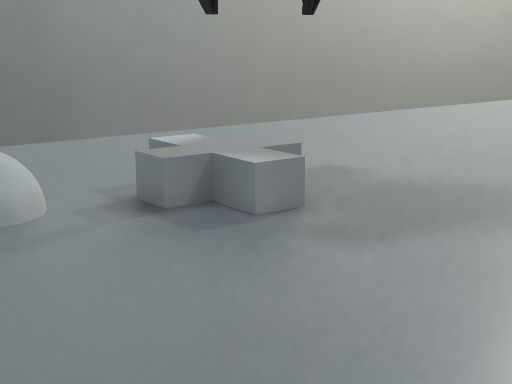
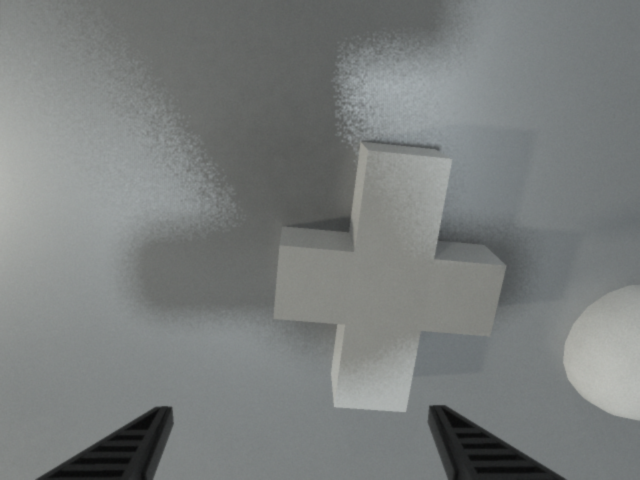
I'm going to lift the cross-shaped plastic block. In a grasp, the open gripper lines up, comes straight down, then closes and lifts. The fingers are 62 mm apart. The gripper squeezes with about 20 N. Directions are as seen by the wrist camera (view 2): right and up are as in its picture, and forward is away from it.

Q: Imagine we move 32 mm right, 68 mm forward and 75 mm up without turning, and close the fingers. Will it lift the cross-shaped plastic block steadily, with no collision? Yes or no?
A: Yes

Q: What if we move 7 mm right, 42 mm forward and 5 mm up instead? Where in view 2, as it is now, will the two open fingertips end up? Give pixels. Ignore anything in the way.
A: (233, 355) and (422, 354)

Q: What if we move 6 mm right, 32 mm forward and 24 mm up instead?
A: (221, 300) and (424, 300)

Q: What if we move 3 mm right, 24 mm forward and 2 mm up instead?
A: (206, 380) and (419, 379)

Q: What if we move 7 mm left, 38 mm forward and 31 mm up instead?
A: (185, 274) and (380, 274)

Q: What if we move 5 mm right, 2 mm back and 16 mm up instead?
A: (192, 351) and (451, 351)

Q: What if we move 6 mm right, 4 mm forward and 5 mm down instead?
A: (202, 429) and (448, 427)

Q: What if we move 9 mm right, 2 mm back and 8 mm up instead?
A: (208, 384) and (466, 383)

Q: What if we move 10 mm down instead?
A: (173, 455) and (428, 453)
